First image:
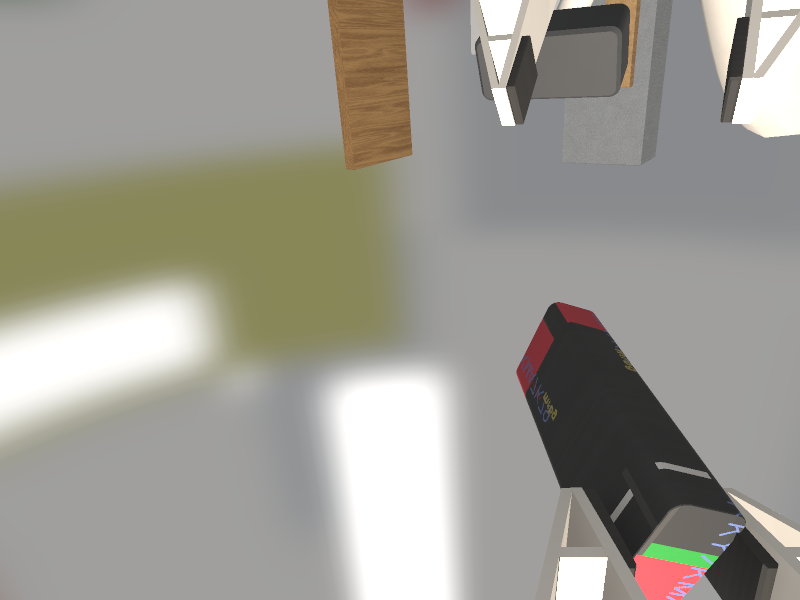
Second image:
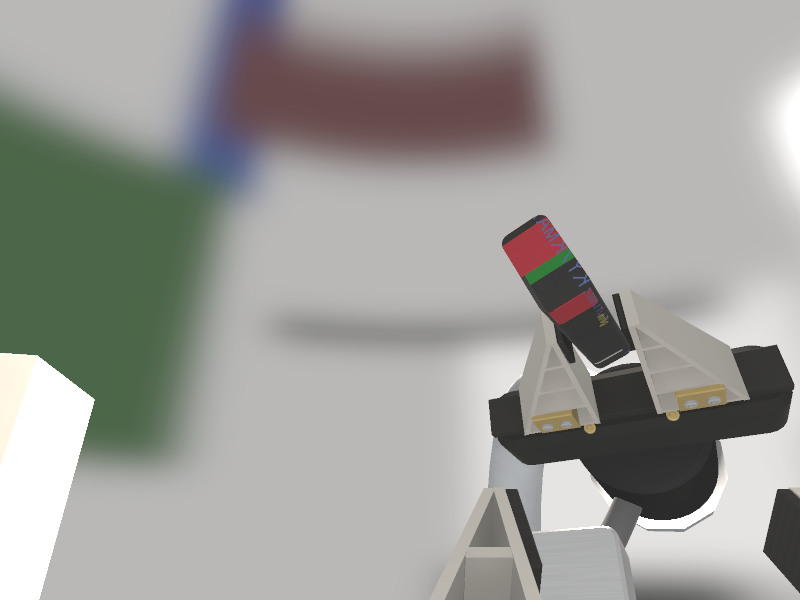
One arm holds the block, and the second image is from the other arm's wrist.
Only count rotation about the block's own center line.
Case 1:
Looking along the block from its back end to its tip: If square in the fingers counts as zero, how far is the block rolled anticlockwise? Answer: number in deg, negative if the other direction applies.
-18
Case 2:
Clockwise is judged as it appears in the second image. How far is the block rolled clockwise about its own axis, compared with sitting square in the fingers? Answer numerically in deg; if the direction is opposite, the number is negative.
-18
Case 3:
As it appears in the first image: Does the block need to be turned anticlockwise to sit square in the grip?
yes
